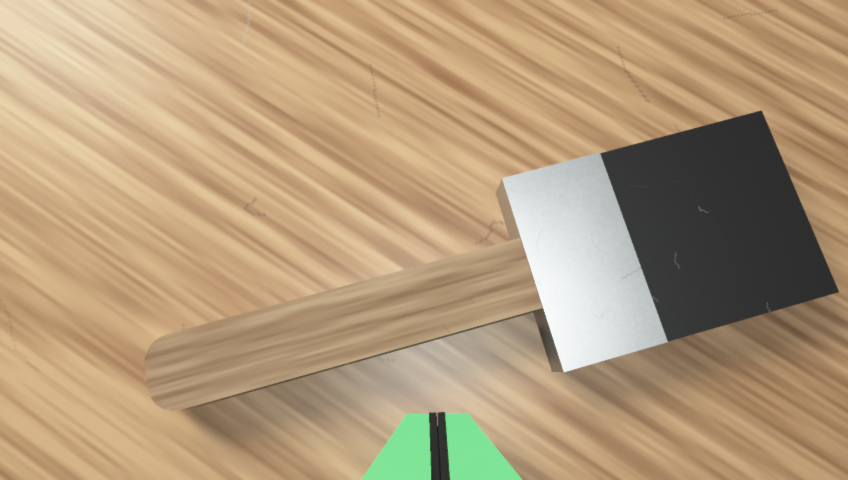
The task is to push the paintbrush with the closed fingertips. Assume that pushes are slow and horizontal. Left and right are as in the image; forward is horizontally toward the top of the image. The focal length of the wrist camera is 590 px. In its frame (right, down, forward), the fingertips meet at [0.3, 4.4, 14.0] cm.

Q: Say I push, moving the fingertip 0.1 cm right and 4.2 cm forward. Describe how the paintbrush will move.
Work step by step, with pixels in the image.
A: The push goes from [436, 426] to [438, 251].
In the image, it goes mostly up.
The center of mass is at [545, 271].
The push's line passes left of the center of mass.
Pushing up, left of the center of mass, turns it clockwise.
Answer: It slides, and turns clockwise by about 20° (seen from above).
